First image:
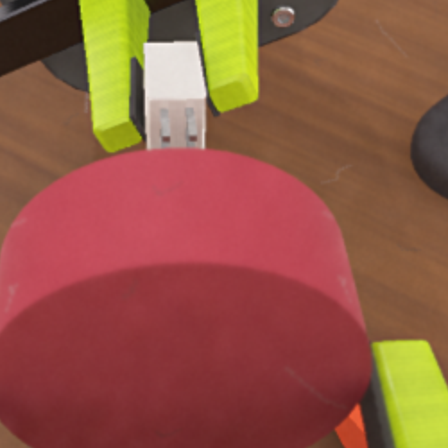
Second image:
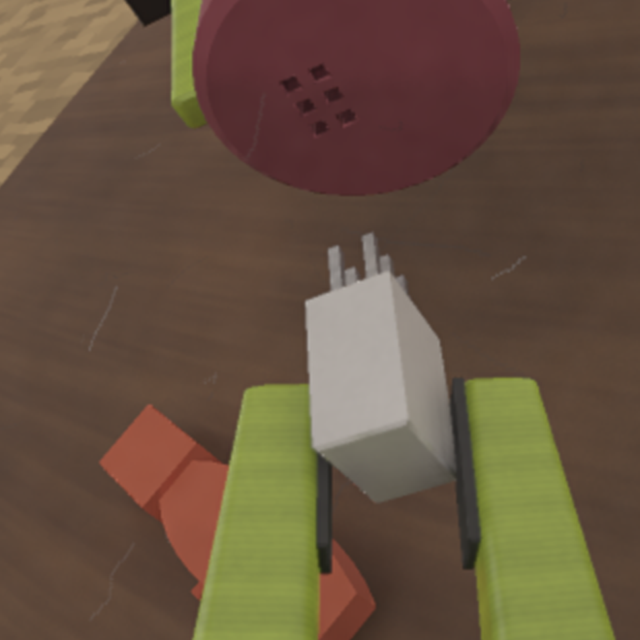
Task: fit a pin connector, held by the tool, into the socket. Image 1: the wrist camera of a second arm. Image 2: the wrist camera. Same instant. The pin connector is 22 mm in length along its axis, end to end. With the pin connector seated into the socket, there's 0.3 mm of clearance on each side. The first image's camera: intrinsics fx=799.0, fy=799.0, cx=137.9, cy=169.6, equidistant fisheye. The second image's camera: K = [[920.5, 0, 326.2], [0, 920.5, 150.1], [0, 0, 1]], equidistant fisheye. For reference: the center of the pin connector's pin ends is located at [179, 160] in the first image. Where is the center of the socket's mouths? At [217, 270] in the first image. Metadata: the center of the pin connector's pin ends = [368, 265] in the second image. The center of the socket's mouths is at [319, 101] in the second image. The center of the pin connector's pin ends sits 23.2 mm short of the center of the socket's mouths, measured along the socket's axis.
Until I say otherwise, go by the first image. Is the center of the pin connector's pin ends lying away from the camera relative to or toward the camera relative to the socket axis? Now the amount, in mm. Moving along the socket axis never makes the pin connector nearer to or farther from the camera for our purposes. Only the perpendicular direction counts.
3 mm away
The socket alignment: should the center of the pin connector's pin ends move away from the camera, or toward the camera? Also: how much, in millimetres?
3 mm toward
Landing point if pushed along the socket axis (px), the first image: [189, 293]
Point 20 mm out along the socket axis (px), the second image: [322, 228]
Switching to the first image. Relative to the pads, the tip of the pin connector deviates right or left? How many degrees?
3° right
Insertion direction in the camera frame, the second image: [-0.02, -0.65, 0.76]
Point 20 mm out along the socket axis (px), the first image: [204, 153]
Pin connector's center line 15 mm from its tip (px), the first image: [172, 97]
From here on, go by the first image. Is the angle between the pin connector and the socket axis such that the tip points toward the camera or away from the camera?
Toward
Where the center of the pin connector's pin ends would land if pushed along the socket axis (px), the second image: [357, 114]
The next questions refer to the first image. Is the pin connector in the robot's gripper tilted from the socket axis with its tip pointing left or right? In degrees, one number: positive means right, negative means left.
1
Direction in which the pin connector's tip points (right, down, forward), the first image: [0.02, 0.63, -0.78]
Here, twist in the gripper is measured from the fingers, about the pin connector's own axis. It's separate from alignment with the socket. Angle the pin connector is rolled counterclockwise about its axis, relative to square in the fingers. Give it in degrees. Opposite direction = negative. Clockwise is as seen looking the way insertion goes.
25
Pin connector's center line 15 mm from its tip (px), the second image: [383, 397]
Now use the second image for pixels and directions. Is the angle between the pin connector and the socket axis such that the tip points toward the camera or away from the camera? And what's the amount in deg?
1° toward
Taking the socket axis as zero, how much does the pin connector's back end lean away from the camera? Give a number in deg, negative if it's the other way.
1
